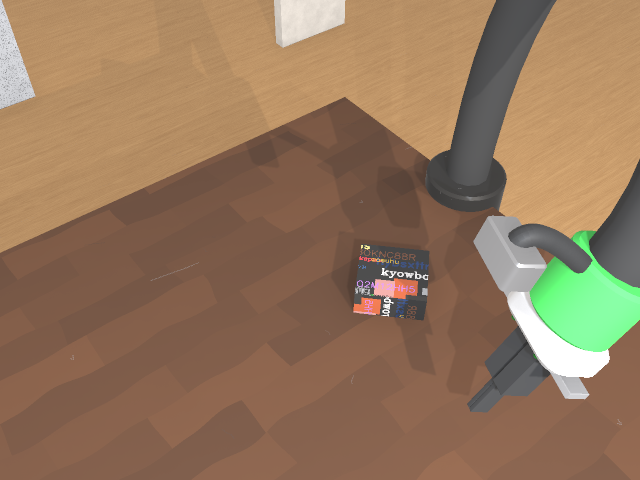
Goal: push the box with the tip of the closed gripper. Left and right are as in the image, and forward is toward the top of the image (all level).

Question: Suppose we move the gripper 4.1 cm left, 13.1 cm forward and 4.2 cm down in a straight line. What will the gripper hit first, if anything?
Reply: The box
